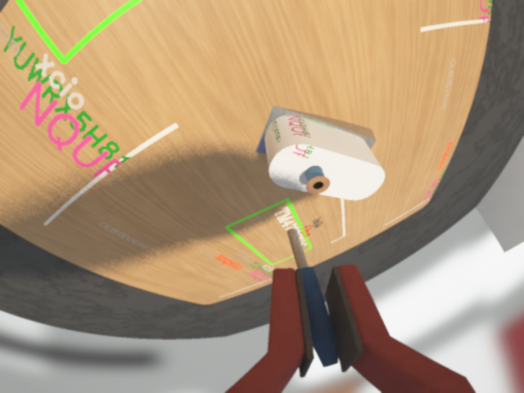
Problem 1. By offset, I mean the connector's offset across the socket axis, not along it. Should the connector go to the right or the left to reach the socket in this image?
The right
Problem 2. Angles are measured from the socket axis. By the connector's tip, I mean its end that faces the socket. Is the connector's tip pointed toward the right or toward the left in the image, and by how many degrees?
Toward the left, 6°
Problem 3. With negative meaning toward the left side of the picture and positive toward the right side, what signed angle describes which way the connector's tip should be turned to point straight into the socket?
+6°
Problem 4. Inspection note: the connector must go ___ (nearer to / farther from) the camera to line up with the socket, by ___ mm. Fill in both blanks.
Nearer to, 13 mm
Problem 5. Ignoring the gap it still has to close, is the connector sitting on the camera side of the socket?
No
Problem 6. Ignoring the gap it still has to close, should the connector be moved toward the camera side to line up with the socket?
Yes
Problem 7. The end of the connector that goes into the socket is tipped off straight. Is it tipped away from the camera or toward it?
toward
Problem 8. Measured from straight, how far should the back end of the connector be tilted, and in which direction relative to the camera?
2°, toward the camera
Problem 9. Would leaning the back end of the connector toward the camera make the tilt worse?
No
